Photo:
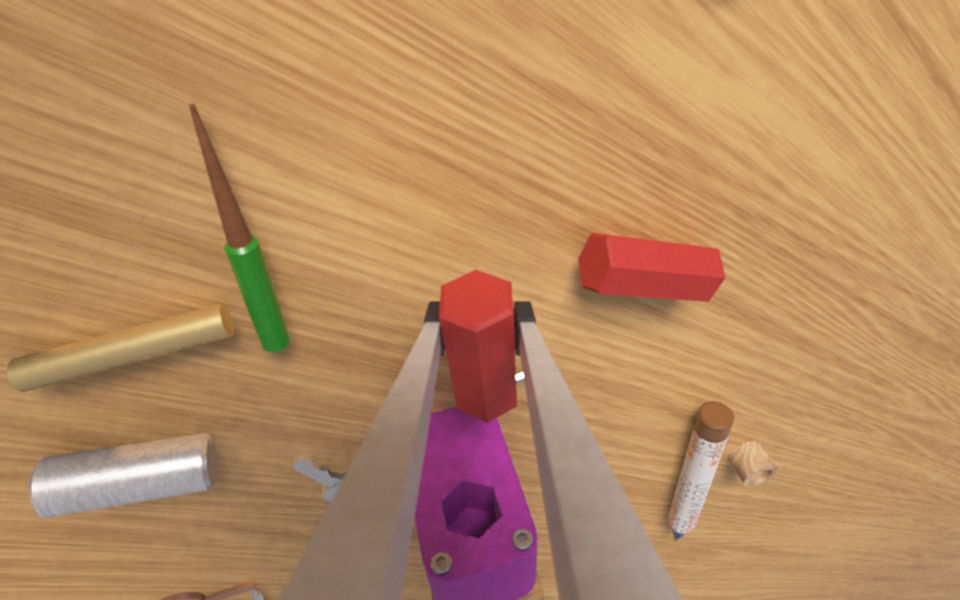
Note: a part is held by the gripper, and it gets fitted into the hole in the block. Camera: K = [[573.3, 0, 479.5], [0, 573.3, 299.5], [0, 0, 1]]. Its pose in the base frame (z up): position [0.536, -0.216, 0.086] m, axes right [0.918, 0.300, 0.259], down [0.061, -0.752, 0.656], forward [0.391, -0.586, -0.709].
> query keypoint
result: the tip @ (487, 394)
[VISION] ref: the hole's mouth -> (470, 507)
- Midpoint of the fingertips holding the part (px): (480, 318)
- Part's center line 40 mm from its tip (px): (477, 307)
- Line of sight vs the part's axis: 32°
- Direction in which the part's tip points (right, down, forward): [0.07, 0.66, 0.75]
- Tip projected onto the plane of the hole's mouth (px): (492, 466)

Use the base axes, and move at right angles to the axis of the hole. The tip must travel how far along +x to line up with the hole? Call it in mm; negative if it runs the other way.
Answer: -10.2

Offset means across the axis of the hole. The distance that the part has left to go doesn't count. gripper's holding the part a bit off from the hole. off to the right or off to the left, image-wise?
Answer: to the right

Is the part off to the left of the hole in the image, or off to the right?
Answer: It's off to the right.

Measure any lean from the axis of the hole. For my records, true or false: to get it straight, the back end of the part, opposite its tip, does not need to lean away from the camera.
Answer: False

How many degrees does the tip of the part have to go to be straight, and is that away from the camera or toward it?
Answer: 5°, toward the camera

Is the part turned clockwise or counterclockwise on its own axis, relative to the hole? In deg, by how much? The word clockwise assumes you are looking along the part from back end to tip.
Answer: Clockwise, 15°

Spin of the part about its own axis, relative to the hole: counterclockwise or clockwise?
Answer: Clockwise

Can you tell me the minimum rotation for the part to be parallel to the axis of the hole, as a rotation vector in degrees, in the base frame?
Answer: [-4, -2, -2]

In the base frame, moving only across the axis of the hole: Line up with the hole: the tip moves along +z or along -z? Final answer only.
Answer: +z

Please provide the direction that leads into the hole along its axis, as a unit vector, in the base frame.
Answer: [0.36, -0.93, 0.00]

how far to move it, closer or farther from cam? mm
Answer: closer, 14.2 mm

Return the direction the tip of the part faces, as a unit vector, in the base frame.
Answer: [0.40, -0.91, -0.08]
